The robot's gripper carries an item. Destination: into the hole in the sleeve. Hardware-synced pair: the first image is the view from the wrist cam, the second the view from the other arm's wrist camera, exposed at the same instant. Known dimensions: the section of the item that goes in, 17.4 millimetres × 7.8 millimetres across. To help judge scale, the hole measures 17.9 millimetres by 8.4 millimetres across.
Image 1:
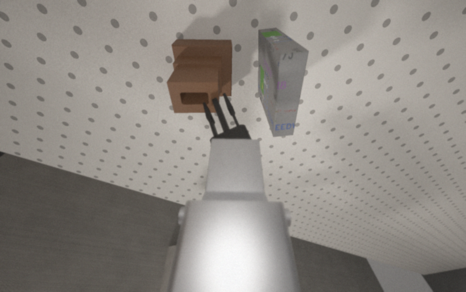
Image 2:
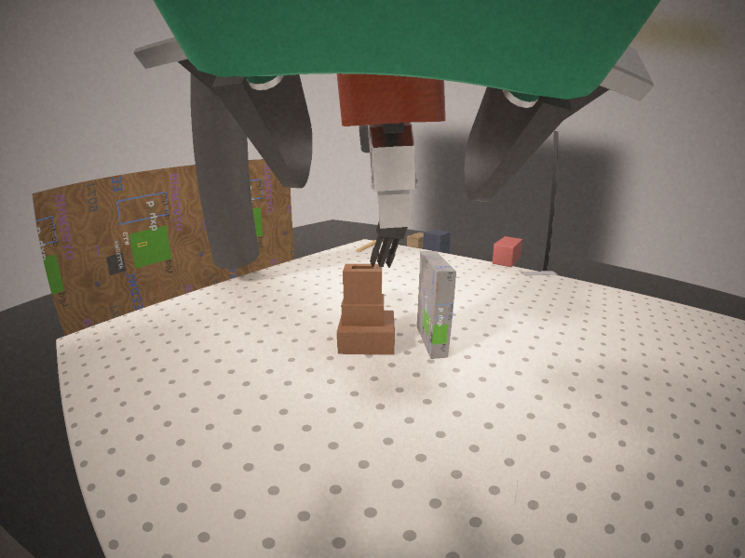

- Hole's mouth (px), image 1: [194, 98]
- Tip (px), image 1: [215, 101]
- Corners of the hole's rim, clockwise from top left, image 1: [179, 92], [208, 92], [209, 104], [181, 104]
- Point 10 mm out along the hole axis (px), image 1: [192, 106]
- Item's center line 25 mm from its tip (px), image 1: [227, 131]
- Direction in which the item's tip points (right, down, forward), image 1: [-0.31, -0.81, 0.50]
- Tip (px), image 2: [379, 264]
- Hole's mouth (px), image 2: [362, 267]
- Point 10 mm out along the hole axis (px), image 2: [362, 255]
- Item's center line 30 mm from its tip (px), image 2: [390, 232]
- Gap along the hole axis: 3 mm
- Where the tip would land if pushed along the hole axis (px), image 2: [379, 267]
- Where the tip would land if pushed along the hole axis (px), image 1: [215, 99]
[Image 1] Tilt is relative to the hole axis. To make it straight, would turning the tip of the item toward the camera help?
No
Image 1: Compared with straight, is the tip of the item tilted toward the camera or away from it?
The tip is tilted 11° toward the camera.
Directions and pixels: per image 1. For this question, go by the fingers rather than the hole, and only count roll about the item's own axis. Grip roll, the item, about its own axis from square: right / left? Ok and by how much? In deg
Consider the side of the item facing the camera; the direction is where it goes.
Left, 16°
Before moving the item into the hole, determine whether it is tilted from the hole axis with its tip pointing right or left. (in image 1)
Left
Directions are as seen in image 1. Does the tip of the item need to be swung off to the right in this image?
Yes.
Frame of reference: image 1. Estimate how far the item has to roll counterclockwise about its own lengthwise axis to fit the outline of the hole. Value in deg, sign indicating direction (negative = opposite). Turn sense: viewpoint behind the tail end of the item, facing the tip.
-20
